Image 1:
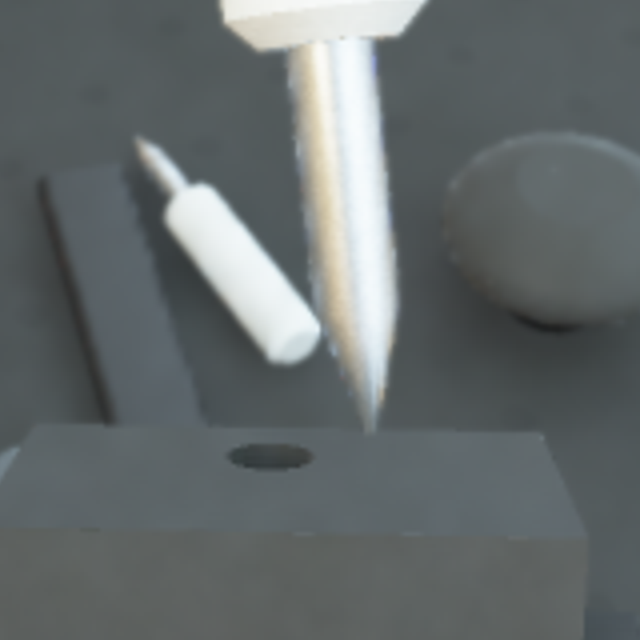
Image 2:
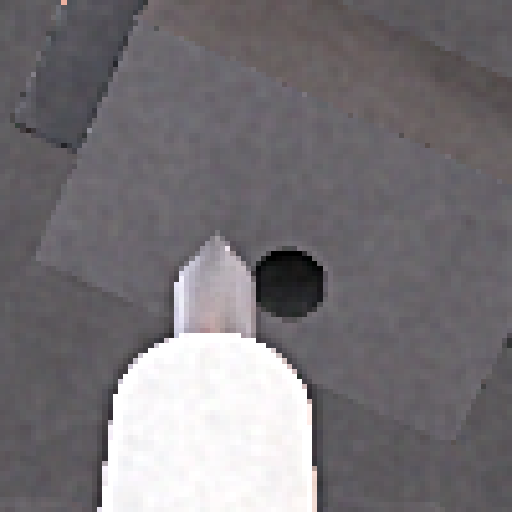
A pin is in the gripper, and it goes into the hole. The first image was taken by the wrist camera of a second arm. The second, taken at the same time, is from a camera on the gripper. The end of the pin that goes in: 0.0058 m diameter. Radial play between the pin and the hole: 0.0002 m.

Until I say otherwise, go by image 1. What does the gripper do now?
Swing the pin's tail end 7° right and 5° toward the camera, pivoting on its leading end. Shift the pin 6.9 mm left and 1.9 mm away from the camera. Then push it straight in.
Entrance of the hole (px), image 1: (270, 456)
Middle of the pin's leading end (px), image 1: (370, 432)
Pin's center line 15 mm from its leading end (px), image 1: (347, 213)
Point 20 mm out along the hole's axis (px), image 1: (272, 170)
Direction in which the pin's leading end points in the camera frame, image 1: [0.12, 0.98, 0.17]
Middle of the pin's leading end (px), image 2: (216, 239)
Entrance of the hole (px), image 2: (288, 284)
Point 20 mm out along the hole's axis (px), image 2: (270, 377)
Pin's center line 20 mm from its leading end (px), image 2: (213, 360)
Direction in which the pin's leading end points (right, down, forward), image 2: [0.02, -0.40, 0.92]
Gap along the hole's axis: 2.4 mm
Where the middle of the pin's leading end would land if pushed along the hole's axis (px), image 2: (219, 229)
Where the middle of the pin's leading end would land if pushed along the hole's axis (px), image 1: (370, 466)
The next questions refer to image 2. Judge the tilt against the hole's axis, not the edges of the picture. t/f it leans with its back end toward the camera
false
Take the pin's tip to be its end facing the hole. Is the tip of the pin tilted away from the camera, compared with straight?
No
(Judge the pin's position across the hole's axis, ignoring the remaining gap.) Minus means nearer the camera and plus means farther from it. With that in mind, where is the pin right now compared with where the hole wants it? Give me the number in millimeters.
-3.1 mm
